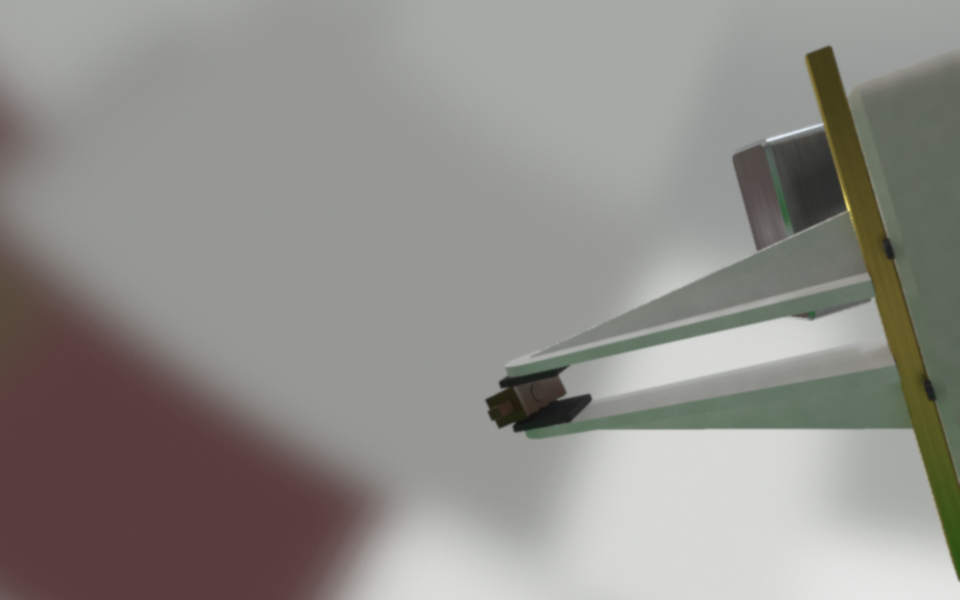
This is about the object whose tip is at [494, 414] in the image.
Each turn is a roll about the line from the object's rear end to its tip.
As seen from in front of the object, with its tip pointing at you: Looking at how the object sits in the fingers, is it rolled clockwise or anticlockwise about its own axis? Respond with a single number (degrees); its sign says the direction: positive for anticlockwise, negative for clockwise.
+12
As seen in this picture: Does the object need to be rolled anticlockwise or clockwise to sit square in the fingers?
Clockwise
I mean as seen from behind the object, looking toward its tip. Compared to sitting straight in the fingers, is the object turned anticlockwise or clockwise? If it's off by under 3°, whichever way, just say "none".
Clockwise
